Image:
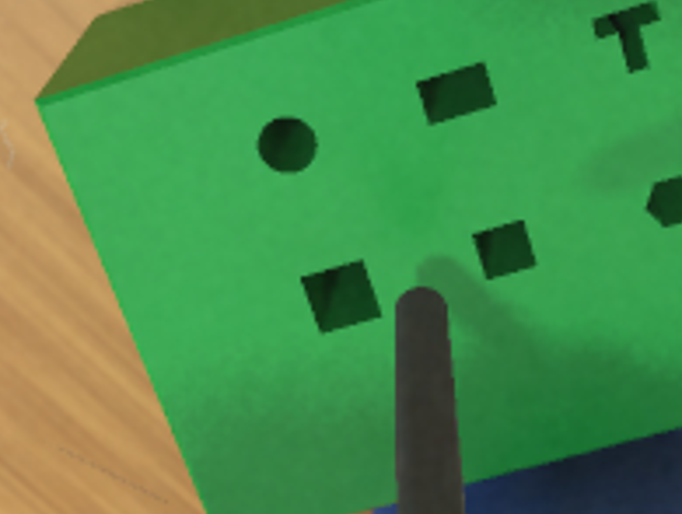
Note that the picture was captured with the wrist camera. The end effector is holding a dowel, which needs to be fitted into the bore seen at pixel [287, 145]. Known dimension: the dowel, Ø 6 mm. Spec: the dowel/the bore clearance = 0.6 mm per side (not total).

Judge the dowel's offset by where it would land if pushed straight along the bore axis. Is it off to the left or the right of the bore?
right

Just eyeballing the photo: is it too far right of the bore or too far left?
It's too far right.

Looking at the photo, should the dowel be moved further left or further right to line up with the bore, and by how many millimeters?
Further left, 16 mm

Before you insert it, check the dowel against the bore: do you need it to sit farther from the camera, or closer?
Closer

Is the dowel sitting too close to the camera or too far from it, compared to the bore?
Too far
